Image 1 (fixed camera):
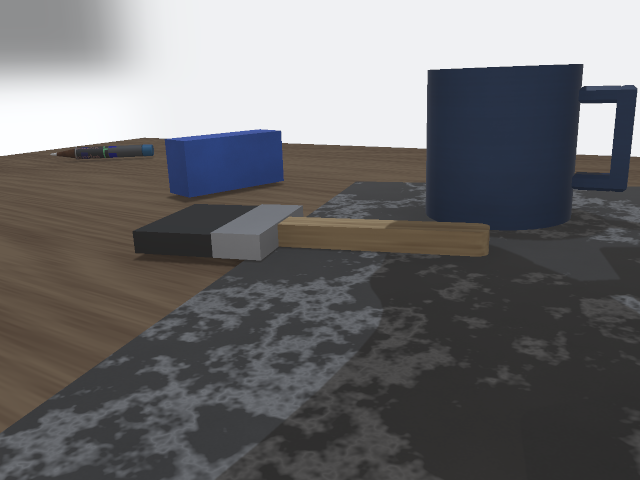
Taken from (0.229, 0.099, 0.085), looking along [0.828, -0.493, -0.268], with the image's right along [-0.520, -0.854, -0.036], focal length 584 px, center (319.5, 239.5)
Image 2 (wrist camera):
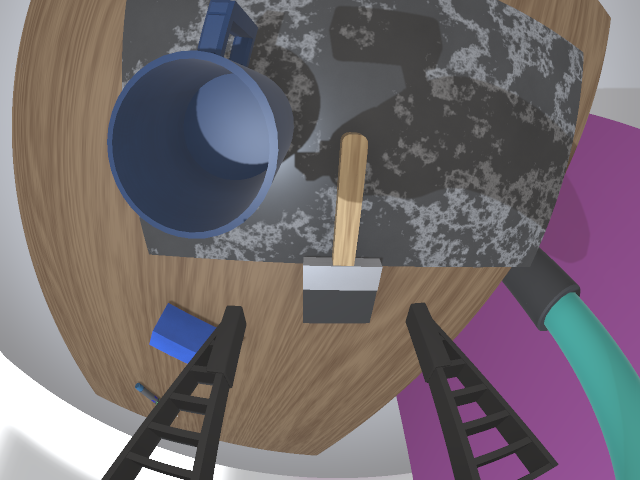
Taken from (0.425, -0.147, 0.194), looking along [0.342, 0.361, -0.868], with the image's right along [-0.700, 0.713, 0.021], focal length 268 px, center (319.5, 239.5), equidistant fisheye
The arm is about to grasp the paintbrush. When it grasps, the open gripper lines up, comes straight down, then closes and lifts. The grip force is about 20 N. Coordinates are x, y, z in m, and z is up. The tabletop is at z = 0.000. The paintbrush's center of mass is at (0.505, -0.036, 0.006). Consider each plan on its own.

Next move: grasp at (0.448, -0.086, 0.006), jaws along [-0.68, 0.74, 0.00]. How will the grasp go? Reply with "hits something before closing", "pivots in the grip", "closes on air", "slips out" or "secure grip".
secure grip

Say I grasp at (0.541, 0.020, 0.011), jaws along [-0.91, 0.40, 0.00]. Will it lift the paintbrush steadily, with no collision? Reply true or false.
false

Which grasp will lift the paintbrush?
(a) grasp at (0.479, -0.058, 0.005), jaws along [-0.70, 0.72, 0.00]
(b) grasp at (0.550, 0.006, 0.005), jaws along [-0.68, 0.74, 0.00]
(a)

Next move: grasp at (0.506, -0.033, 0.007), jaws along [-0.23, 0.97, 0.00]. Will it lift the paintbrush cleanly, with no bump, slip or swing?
No

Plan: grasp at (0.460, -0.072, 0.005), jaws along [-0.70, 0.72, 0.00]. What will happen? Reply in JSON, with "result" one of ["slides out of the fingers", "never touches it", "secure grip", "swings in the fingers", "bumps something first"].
{"result": "secure grip"}
